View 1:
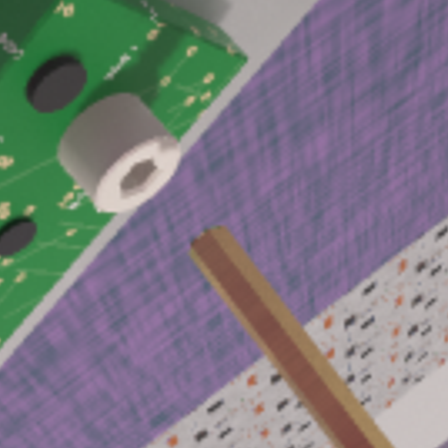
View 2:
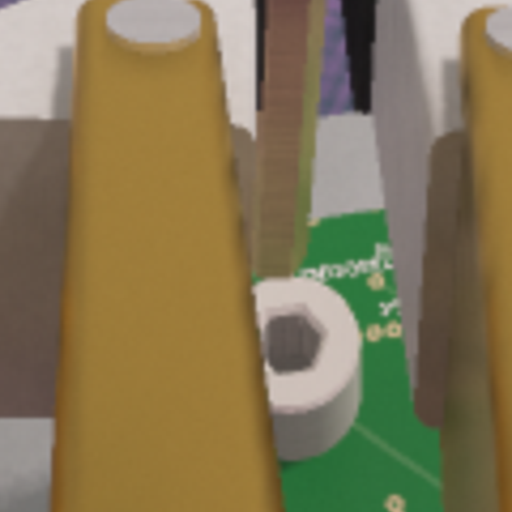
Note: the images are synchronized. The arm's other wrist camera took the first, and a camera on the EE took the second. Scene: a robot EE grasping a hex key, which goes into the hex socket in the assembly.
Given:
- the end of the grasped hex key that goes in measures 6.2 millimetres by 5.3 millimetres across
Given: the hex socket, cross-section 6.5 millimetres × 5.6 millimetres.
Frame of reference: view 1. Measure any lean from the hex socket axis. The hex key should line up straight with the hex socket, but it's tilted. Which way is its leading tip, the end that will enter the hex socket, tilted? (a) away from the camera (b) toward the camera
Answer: b
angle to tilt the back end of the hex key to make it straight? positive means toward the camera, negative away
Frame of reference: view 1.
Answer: +5.4°
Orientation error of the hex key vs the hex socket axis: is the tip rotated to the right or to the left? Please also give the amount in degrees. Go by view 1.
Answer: Right, 3.7 deg
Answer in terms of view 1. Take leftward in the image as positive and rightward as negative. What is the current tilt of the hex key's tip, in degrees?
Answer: -3.7°
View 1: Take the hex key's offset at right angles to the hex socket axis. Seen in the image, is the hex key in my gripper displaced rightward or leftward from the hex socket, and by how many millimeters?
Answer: Rightward, 1.1 mm
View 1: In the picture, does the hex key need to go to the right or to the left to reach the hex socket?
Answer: It needs to go to the left.
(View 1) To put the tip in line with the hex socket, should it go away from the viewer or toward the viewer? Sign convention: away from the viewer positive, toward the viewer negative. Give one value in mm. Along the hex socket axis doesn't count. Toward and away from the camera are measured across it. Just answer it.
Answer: -0.8
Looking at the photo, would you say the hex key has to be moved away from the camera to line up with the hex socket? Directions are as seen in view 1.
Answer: No
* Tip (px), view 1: (205, 237)
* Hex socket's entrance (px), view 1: (140, 177)
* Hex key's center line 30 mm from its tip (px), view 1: (344, 421)
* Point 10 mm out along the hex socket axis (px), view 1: (188, 232)
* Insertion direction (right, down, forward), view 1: [-0.65, -0.74, 0.15]
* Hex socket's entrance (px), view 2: (288, 339)
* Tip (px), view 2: (273, 255)
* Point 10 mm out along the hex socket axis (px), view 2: (285, 276)
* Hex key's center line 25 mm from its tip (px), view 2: (286, 55)
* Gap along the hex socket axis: 11.7 mm
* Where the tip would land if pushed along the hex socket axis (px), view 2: (278, 330)
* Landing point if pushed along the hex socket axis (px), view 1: (149, 173)
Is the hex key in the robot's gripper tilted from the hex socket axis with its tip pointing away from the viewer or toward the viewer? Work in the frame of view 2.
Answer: Toward
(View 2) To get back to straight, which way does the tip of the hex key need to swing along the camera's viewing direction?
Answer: Away from the camera
